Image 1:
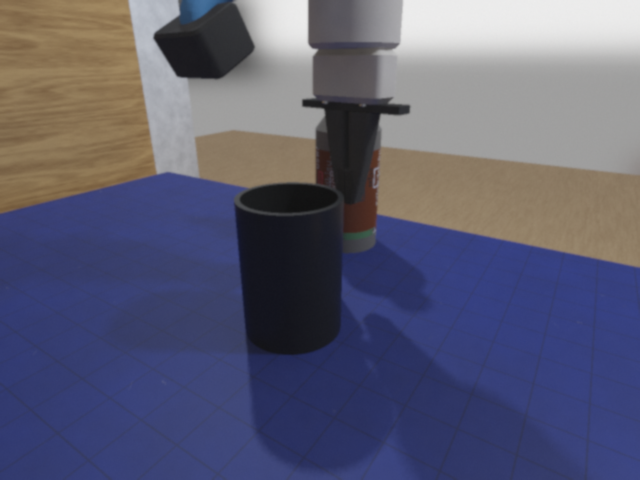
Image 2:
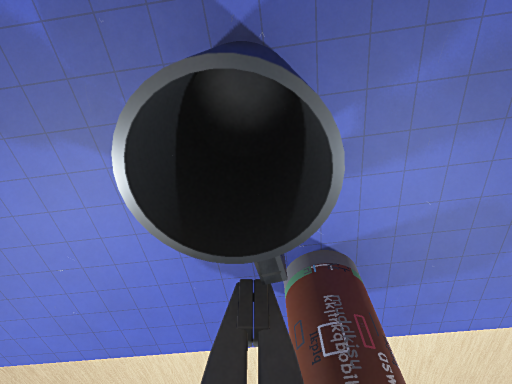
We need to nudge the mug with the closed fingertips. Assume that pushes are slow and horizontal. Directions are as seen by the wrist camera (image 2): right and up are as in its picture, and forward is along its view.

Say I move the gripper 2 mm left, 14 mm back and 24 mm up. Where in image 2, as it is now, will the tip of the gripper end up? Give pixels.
(249, 246)

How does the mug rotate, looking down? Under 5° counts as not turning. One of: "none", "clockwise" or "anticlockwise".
none

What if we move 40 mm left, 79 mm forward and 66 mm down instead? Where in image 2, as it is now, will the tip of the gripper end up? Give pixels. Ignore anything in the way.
(204, 337)

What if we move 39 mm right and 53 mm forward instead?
(310, 262)

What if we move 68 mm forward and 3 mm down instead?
(254, 260)

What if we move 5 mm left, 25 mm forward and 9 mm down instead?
(246, 289)
